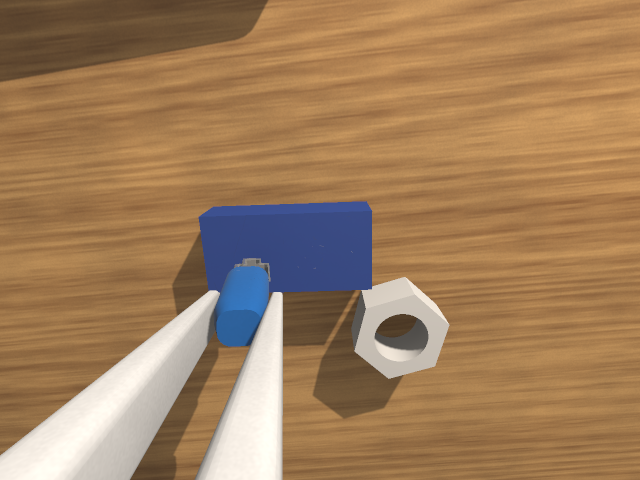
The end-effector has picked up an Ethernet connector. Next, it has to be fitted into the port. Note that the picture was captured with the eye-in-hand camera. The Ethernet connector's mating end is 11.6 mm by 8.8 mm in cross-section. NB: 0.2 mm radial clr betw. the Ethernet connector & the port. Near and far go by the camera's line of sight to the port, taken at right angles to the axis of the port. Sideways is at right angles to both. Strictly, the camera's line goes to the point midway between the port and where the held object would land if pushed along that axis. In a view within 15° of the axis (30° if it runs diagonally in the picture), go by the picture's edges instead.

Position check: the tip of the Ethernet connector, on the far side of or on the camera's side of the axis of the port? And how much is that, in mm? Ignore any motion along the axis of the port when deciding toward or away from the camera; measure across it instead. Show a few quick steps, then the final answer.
Tip at [250, 271], port at [254, 272]
Gap along the axis ≈ 7.9 mm
Pushed straight in, it lands at [253, 264]
Its miss has a component of 7.5 px towards the camera
Scale that way ≈ 2.17 px/mm
Offset = 7.5 / 2.17 = 3.5 mm
=> Camera's side, 3.5 mm
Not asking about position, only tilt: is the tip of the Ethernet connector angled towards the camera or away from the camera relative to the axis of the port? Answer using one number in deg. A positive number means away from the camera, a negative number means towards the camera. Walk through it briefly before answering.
Tip at [250, 271]
50 mm back along its center line: [239, 326]
If it were straight, that would be at [214, 338]
The difference has a component of 20.7 px towards the camera
At about 3.22 px/mm, that's 20.7 / 3.22 = 6.4 mm
Its rear end leans asin(6.4 / 50) = 7° that way, so its tip points away from the camera
=> 7
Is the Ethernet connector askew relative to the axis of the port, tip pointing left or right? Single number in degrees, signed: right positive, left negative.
-5
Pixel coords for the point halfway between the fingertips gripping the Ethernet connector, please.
[247, 305]
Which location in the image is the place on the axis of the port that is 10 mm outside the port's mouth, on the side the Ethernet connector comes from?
[249, 282]
